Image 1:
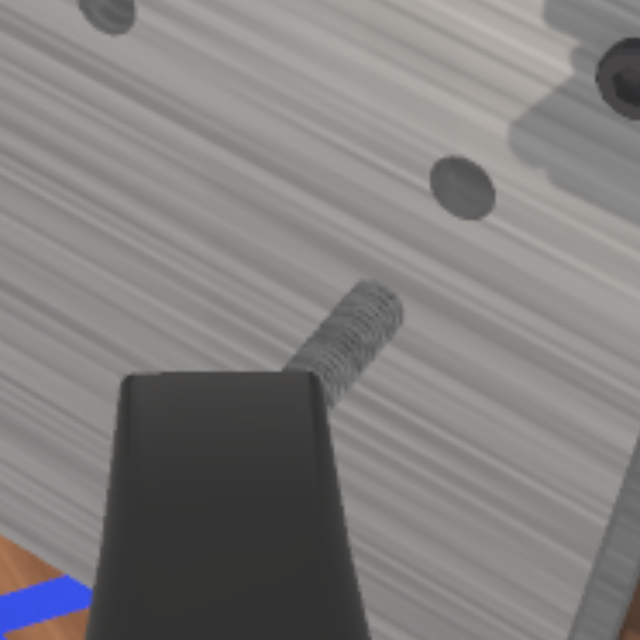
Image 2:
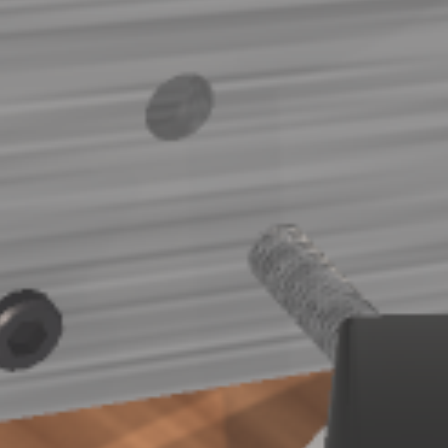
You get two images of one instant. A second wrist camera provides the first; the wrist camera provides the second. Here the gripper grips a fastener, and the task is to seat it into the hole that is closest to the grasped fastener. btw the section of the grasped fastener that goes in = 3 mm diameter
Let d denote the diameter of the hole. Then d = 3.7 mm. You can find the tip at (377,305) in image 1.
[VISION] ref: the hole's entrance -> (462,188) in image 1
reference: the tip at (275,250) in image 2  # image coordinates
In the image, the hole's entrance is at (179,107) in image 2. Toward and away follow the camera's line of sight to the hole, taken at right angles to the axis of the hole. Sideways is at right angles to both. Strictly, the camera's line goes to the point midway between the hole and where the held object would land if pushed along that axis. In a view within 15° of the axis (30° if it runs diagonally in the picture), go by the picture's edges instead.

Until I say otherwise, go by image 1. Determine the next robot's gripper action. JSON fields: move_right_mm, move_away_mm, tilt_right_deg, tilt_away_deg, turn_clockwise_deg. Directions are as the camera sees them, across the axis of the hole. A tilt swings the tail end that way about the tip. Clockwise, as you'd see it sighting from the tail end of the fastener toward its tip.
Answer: {"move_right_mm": -0.7, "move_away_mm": 1.0, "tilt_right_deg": -1, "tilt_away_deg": 0, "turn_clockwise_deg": 0}
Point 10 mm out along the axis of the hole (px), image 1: (372,288)
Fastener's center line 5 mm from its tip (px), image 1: (329,362)
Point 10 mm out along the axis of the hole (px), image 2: (278,214)
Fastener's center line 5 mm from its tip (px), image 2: (329,308)
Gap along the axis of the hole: 11.8 mm
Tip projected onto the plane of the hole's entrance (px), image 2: (159,123)
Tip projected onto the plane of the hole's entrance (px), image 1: (483,185)
